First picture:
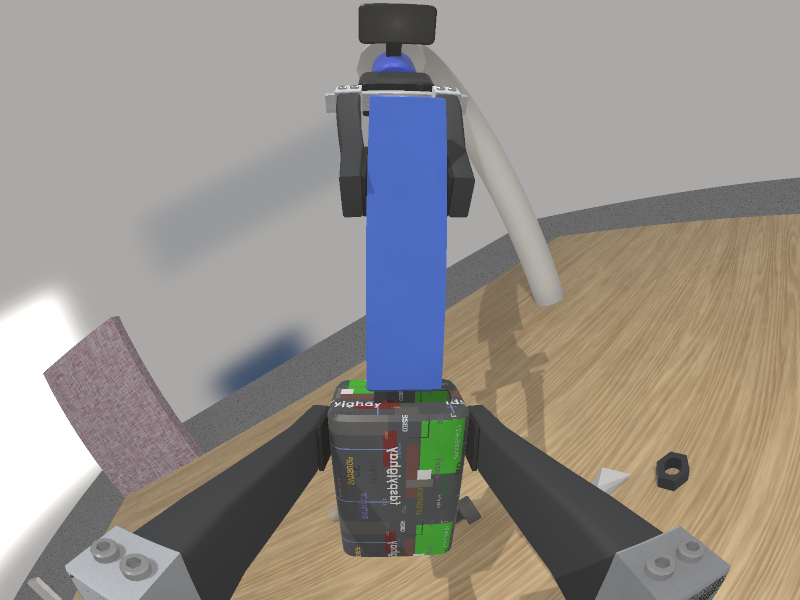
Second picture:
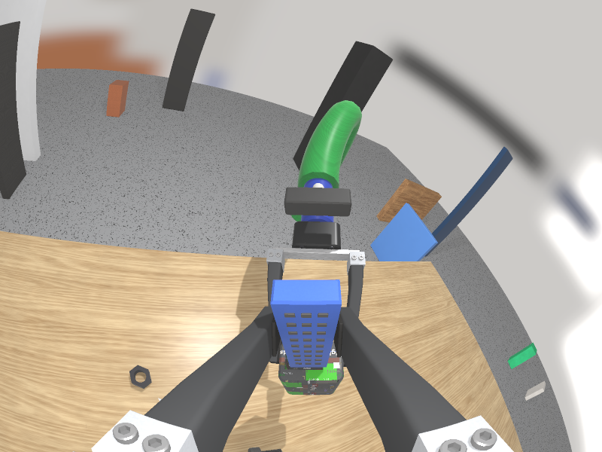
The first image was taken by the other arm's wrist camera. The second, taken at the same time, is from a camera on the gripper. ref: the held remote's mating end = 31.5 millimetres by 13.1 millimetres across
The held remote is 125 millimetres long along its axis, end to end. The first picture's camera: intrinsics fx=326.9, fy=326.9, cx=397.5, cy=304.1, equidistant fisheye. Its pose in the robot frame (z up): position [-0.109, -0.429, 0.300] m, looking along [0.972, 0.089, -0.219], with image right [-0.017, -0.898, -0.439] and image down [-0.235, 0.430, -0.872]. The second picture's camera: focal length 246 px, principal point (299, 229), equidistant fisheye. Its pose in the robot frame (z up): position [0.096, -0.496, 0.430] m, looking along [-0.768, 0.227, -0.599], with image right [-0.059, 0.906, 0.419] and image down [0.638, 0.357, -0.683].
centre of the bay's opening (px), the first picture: (412, 395)
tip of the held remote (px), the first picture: (403, 386)
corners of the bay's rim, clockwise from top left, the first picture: (374, 388), (447, 386), (453, 401), (373, 403)
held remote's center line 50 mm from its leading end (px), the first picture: (405, 271)
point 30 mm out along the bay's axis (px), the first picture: (413, 329)
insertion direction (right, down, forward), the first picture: [-0.01, 0.99, 0.16]
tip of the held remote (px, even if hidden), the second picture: (308, 360)
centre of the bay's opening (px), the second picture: (303, 361)
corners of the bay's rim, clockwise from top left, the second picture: (285, 353), (322, 353), (323, 369), (284, 369)
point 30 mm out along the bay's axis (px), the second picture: (303, 352)
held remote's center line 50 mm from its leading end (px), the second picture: (307, 343)
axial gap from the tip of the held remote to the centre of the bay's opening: 4.1 mm
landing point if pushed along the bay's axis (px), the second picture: (308, 361)
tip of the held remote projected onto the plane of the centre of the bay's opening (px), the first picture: (403, 394)

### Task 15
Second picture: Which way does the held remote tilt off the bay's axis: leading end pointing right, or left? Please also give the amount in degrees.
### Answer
0°

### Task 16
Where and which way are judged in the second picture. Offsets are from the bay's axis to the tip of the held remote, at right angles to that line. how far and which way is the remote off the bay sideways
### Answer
4.1 mm right

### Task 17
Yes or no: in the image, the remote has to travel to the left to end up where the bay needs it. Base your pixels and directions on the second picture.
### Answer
Yes

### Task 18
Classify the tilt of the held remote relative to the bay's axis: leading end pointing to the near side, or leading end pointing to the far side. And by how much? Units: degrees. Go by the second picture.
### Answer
far side, 1°

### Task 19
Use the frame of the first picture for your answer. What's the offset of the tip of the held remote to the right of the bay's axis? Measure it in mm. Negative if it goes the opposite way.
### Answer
-4.1
